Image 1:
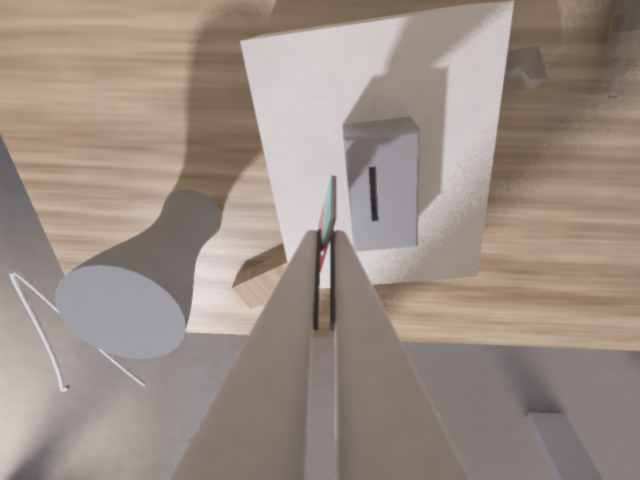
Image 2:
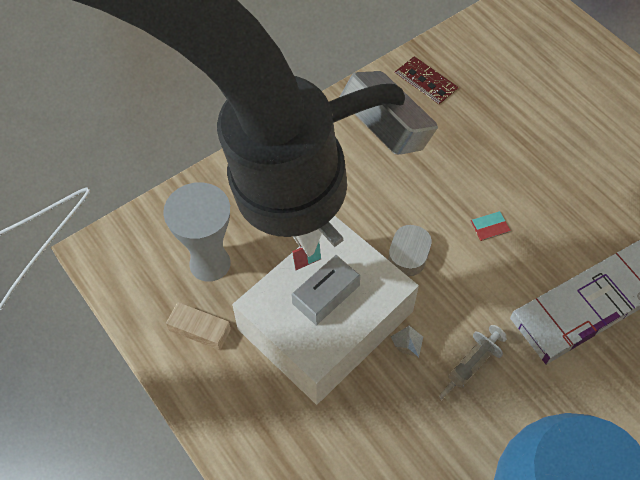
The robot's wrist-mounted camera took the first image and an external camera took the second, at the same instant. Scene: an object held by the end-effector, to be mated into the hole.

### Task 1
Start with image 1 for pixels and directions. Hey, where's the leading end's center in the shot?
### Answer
[327, 201]
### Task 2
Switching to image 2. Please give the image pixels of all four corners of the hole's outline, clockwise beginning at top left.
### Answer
[312, 287], [333, 269], [335, 271], [315, 289]
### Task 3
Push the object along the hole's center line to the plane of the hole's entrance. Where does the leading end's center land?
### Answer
[308, 265]
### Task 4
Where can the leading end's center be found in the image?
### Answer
[308, 264]
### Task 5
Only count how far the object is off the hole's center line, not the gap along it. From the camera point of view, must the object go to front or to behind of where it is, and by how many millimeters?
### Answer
To front, 14.0 mm
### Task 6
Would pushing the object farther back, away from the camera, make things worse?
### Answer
Yes
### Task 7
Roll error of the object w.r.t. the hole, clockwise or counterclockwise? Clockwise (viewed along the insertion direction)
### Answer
Clockwise
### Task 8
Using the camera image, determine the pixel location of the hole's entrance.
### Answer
[324, 279]
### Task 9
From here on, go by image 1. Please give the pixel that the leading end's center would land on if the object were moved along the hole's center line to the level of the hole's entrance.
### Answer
[327, 199]
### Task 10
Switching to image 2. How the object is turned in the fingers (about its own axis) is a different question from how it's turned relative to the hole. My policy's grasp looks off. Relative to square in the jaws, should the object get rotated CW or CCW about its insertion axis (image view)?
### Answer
CCW
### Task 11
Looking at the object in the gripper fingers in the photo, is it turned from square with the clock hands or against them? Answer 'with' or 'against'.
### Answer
with
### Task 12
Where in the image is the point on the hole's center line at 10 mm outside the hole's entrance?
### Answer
[324, 273]
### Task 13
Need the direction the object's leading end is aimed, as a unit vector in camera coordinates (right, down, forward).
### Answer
[0.05, 0.48, 0.88]
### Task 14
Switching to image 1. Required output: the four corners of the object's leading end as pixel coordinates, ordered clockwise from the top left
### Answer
[331, 174], [336, 175], [323, 225], [318, 224]
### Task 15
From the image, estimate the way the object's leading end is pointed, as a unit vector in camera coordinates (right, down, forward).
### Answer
[0.04, -0.58, 0.81]
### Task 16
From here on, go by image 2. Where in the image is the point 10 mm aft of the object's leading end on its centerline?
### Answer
[307, 258]
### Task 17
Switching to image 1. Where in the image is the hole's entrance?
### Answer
[373, 195]
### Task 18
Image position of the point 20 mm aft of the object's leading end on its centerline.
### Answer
[325, 227]
